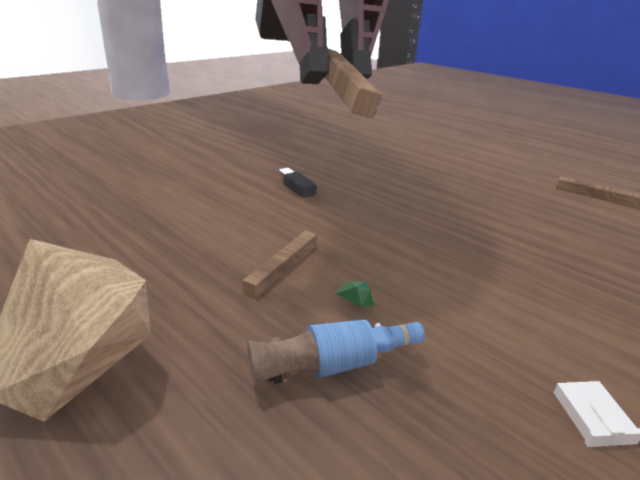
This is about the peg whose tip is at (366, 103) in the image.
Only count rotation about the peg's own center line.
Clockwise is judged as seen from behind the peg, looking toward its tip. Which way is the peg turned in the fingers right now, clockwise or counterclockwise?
counterclockwise

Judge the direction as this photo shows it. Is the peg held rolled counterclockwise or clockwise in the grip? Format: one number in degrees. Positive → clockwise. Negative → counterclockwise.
10

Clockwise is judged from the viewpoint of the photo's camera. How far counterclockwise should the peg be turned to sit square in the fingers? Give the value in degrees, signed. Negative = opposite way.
10

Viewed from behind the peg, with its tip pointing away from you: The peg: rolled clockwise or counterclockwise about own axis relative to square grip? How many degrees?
counterclockwise, 10°
